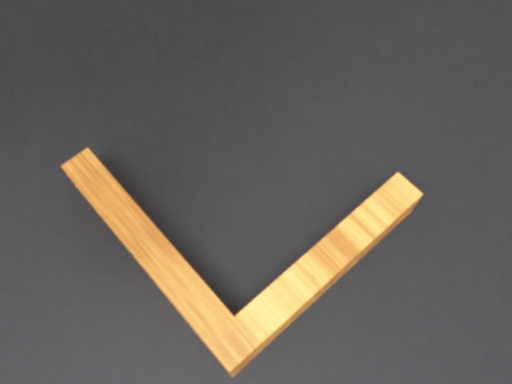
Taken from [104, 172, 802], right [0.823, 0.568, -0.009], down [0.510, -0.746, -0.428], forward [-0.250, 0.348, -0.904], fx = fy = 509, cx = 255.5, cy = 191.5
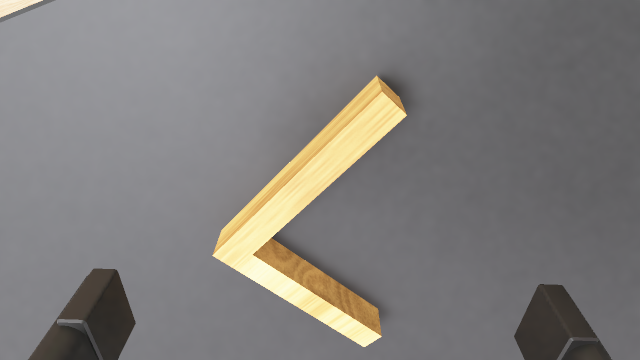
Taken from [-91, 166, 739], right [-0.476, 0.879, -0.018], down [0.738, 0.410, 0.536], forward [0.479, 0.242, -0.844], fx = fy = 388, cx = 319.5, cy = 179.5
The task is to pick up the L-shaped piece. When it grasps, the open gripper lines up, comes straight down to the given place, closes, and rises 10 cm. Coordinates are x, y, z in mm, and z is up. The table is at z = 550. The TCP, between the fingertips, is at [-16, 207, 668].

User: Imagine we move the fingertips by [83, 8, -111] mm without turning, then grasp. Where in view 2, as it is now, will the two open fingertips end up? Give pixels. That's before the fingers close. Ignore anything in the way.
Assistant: [186, 239] and [360, 245]

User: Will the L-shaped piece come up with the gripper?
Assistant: Yes.

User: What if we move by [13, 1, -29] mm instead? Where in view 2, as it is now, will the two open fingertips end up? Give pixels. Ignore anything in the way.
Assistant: [159, 254] and [465, 265]

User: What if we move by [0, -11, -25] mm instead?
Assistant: [128, 224] and [466, 236]

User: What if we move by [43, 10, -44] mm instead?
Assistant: [172, 282] and [424, 290]

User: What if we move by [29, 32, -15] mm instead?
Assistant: [215, 340] and [514, 350]

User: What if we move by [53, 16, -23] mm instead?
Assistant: [161, 343] and [432, 353]

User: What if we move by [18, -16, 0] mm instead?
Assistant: [58, 316] and [436, 330]
